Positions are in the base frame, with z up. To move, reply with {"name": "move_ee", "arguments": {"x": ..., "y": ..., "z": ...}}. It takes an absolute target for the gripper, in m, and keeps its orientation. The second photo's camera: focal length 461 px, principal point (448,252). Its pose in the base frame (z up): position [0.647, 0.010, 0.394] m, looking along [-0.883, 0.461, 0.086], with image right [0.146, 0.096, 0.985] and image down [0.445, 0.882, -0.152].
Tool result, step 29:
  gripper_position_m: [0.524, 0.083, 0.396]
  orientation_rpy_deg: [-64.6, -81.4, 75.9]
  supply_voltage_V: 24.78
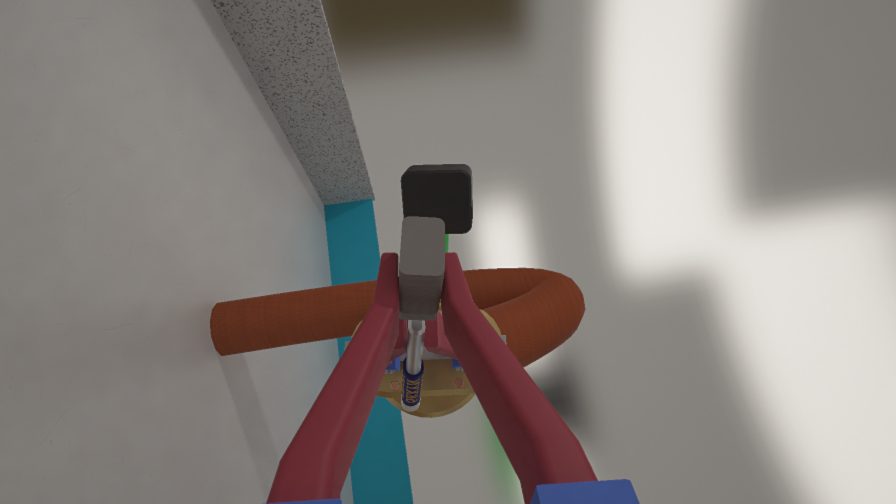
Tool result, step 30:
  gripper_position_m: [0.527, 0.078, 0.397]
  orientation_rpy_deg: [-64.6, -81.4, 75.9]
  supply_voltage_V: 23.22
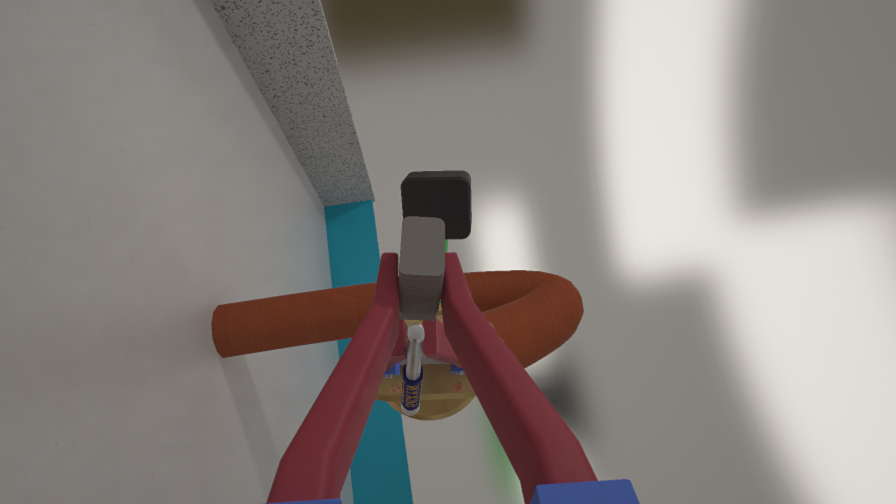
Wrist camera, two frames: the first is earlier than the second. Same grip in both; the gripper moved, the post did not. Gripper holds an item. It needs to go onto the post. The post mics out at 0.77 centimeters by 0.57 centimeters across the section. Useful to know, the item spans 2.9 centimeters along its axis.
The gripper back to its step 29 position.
{"name": "move_ee", "arguments": {"x": 0.524, "y": 0.083, "z": 0.396}}
